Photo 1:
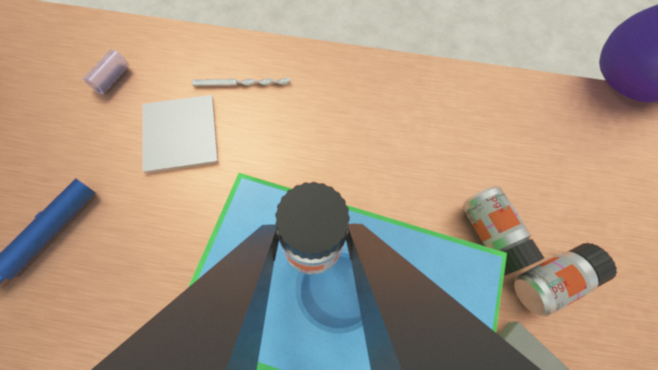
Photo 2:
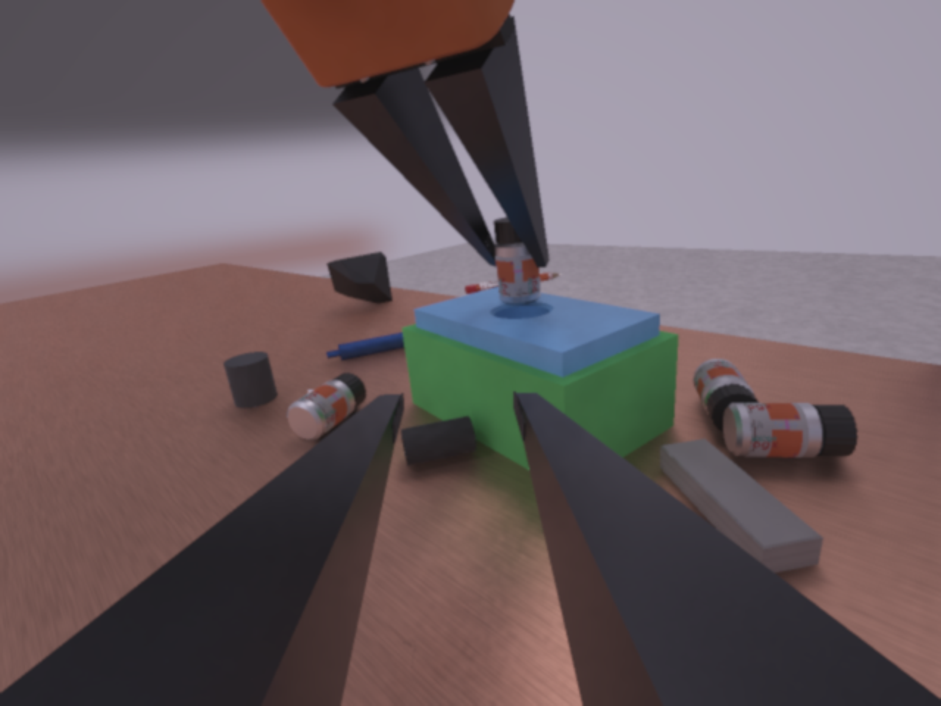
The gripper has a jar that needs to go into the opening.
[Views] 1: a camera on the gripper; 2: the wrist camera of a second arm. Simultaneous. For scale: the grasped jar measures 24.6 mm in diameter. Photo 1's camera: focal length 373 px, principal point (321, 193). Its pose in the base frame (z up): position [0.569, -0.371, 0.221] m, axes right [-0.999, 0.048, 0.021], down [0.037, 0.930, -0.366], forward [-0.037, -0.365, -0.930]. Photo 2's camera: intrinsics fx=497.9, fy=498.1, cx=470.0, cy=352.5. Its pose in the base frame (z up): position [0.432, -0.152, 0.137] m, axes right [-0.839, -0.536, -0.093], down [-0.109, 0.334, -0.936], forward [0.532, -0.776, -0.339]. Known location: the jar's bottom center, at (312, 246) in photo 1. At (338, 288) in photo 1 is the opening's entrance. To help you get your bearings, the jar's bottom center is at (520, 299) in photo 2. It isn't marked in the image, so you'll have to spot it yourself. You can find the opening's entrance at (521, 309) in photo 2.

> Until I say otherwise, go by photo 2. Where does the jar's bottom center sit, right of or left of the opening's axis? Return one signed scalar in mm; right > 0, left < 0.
-0.3
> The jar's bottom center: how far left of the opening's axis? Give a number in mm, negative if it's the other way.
+0.3
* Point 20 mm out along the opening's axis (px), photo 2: (519, 274)
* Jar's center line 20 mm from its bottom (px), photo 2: (517, 266)
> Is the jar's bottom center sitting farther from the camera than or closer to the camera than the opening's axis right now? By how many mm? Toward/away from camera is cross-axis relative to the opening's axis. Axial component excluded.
20.6 mm farther
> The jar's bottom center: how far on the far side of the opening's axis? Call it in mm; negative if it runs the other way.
+20.6
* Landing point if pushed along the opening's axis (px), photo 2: (520, 300)
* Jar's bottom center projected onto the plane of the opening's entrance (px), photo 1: (312, 246)
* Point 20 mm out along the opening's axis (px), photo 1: (341, 281)
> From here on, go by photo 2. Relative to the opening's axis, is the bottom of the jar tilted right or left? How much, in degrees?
1° right
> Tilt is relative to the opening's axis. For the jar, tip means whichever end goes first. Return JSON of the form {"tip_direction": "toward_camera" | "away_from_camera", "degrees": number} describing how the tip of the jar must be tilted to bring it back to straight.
{"tip_direction": "toward_camera", "degrees": 2}
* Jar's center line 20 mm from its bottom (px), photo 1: (312, 236)
